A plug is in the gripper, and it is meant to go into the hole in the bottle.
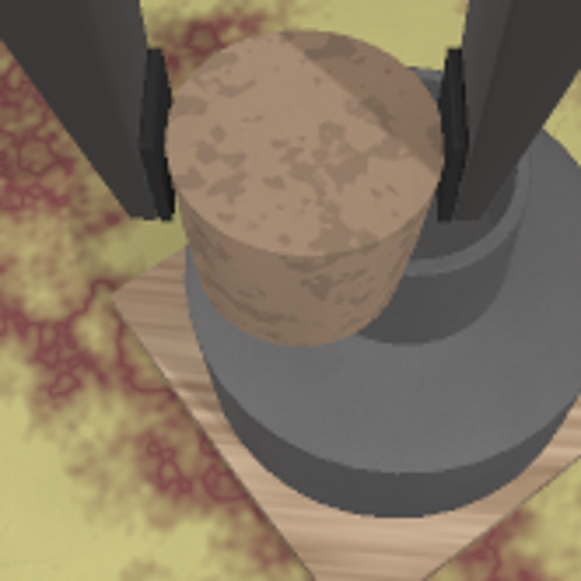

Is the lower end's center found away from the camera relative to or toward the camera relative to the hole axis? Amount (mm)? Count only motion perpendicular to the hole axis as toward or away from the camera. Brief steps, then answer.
Lower end at (299, 253), hole at (412, 164)
Gap along the axis ≈ 7.9 mm
Pushed straight in, it lands at (301, 277)
Its miss has a component of 114.8 px toward the camera
Scale that way ≈ 6.06 px/mm
Offset = 114.8 / 6.06 = 18.9 mm
Answer: 18.9 mm toward

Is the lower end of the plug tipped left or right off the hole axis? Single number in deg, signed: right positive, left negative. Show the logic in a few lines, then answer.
Lower end at (299, 253)
20 mm back along its center line: (303, 169)
If it were straight, that would be at (292, 181)
The difference has a component of 10.6 px right
At about 8.25 px/mm, that's 10.6 / 8.25 = 1.3 mm
Its top leans asin(1.3 / 20) = 4° that way, so its lower end points left
Answer: -4

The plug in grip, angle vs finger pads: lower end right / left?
left

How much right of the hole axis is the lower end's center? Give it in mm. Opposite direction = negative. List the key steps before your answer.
Lower end at (299, 253), hole at (412, 164)
Gap along the axis ≈ 7.9 mm
Pushed straight in, it lands at (301, 277)
Its miss has a component of 109.6 px left
Scale that way ≈ 6.83 px/mm
Offset = 109.6 / 6.83 = 16.0 mm
Answer: -16.0
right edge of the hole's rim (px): (517, 166)
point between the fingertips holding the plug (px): (305, 175)
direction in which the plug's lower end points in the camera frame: [-0.04, 0.57, 0.82]
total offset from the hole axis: 24.8 mm
